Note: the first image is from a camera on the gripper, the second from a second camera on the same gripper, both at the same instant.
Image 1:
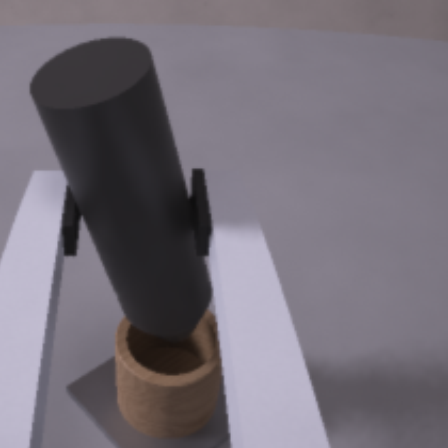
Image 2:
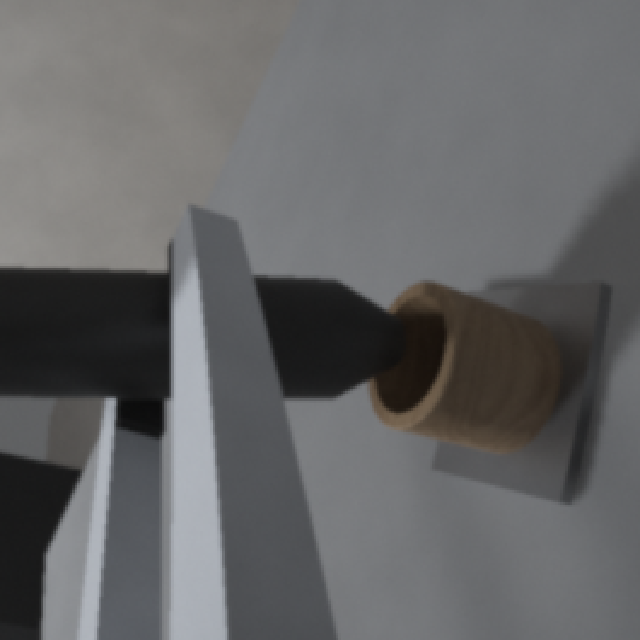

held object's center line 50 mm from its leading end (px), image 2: (105, 334)
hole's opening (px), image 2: (408, 353)
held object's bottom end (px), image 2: (395, 341)
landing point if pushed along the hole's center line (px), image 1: (176, 336)
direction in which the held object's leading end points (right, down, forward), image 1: [0.24, 0.70, 0.68]
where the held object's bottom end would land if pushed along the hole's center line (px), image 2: (411, 346)

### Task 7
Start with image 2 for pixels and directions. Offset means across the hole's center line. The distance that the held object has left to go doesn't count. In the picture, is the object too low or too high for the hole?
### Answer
It's too high in the picture.

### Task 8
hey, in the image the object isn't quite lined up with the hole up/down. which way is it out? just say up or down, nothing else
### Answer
up
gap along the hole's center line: 0.0036 m
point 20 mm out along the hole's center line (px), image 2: (311, 325)

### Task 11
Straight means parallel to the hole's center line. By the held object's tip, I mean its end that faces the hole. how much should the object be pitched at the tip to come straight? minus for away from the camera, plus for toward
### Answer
-4°

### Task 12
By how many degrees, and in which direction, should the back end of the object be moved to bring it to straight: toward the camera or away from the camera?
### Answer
4°, toward the camera
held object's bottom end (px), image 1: (177, 327)

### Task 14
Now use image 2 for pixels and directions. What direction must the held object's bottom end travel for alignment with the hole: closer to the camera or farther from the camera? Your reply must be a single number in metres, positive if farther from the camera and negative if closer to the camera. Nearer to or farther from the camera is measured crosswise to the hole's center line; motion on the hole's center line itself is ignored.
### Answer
0.0002

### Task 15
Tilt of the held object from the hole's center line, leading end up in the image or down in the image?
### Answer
up

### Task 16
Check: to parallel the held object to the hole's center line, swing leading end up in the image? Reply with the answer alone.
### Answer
no
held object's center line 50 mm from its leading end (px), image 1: (123, 168)
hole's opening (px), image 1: (171, 338)

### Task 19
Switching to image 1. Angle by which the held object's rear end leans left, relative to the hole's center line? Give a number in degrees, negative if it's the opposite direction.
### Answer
13

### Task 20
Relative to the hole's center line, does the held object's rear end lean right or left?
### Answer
left
